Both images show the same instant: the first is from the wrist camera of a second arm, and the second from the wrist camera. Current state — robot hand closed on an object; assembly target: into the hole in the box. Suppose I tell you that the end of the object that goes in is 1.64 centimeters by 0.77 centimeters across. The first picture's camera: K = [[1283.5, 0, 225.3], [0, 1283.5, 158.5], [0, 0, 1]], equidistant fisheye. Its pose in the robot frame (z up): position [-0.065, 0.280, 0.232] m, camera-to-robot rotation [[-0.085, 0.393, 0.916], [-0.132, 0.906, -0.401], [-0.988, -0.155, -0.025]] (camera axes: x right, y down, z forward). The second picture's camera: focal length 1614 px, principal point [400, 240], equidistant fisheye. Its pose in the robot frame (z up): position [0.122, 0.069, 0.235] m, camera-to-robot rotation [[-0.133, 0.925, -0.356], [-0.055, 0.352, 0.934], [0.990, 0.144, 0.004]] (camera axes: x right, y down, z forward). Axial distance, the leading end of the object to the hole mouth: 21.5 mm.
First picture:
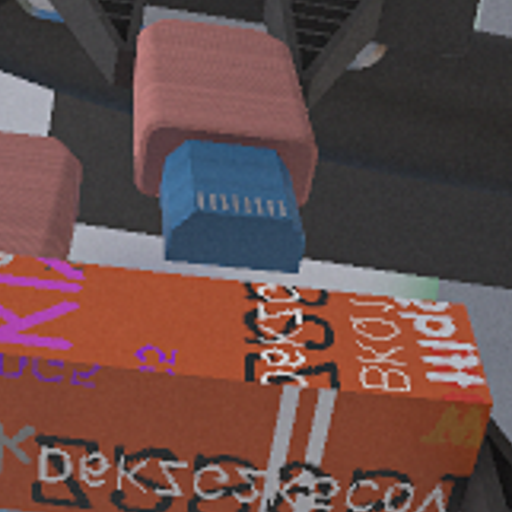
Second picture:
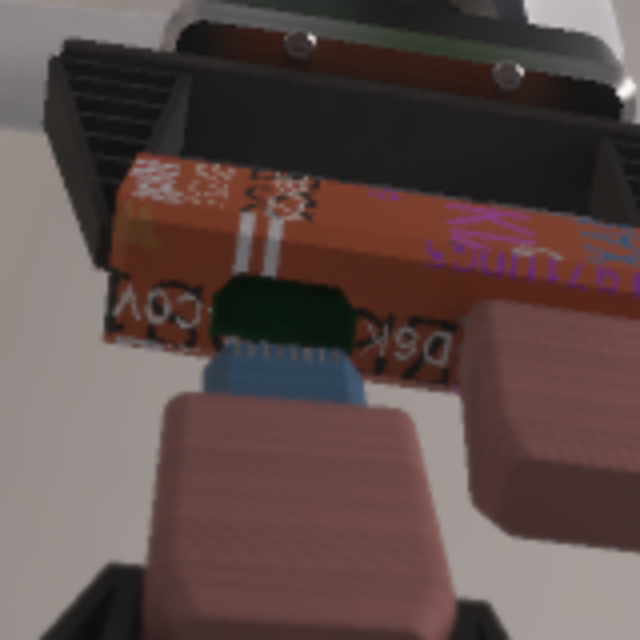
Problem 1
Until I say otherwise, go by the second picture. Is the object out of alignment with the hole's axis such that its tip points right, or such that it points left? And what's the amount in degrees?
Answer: left, 5°

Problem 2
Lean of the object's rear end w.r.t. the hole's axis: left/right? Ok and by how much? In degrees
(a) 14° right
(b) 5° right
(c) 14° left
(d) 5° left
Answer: b

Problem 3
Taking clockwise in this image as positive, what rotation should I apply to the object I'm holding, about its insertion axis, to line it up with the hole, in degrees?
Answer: +2°

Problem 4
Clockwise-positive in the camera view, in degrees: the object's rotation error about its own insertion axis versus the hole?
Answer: -2°

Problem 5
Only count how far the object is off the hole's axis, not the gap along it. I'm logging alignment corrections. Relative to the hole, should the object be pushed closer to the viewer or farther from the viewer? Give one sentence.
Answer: It should be pushed farther from the viewer.

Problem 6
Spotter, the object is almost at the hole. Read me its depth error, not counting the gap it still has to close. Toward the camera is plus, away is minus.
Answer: +1.4 mm

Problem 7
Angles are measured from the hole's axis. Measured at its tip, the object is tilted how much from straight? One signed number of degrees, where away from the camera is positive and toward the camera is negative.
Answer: +2°

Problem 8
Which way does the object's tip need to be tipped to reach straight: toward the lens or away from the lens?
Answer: Toward the lens, by 2°.

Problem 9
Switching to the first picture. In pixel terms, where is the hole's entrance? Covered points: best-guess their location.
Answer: [246, 358]

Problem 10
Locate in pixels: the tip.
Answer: [237, 242]

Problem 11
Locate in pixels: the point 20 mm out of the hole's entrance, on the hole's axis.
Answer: [244, 259]

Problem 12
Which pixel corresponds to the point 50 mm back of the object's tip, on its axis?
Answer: [210, 62]

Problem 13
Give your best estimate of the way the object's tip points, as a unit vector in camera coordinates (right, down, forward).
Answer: [0.07, 0.49, -0.87]

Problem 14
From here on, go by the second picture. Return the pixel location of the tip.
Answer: [282, 379]

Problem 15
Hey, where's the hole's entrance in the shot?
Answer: [284, 312]

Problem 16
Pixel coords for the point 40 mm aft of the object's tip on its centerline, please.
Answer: [293, 573]

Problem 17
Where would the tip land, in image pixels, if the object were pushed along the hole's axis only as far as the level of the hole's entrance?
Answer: [294, 302]

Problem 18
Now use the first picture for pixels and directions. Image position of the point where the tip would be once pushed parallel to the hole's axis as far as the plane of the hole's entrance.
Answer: [239, 346]
